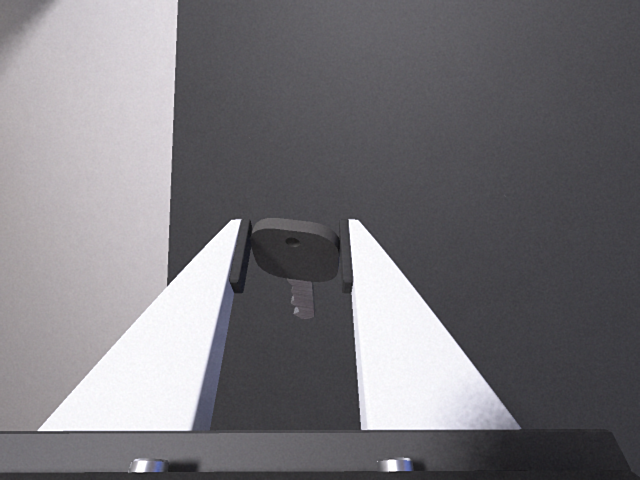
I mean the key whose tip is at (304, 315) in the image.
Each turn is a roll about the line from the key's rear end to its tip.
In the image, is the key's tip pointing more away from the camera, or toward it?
away

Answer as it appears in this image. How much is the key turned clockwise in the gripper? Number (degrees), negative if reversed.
9
